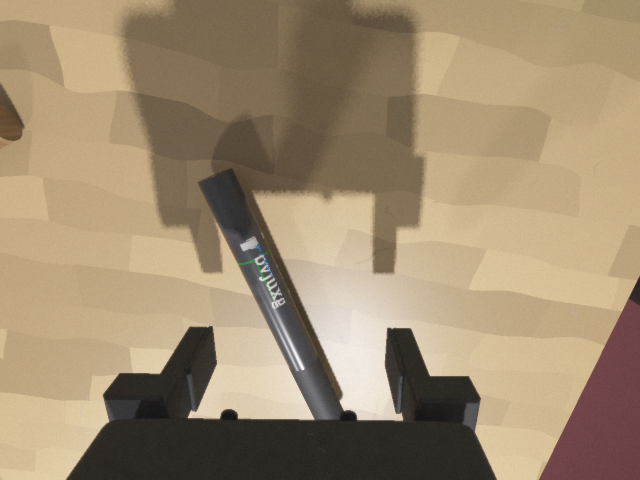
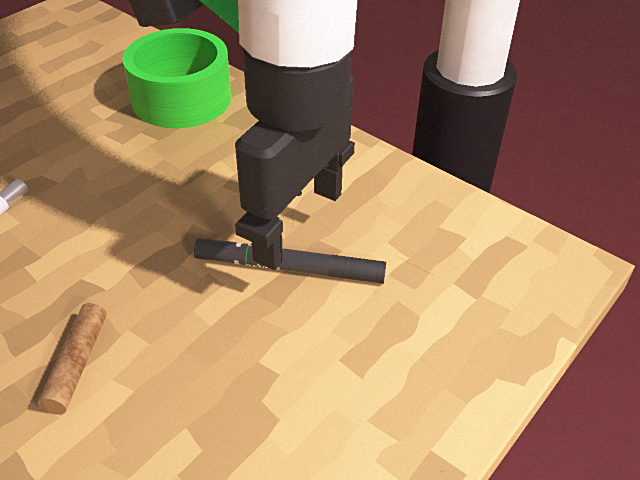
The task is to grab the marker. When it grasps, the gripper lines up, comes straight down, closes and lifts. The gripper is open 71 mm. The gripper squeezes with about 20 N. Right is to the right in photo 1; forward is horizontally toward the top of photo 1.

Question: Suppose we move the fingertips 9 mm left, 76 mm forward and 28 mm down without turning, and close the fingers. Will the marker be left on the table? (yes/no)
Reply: yes

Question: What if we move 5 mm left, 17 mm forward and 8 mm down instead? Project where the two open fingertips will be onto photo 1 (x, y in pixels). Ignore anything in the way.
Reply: (204, 300) and (372, 301)

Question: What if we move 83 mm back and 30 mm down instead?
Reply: (243, 437) and (368, 439)

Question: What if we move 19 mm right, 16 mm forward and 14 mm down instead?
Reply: (264, 294) and (426, 295)

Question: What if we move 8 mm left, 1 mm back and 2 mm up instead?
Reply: (194, 349) and (366, 351)

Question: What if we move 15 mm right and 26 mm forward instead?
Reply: (246, 289) and (427, 291)

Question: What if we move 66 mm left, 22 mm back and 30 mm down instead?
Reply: (107, 346) and (244, 347)

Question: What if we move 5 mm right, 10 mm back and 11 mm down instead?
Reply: (235, 349) and (392, 351)
